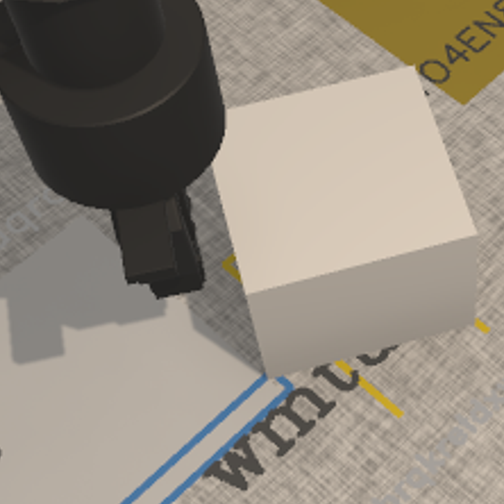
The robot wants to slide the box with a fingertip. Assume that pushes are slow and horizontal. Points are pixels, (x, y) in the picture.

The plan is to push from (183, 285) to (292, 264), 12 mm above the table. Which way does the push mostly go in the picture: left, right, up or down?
right

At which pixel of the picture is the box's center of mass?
(340, 222)

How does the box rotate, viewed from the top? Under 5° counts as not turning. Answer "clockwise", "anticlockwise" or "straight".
straight
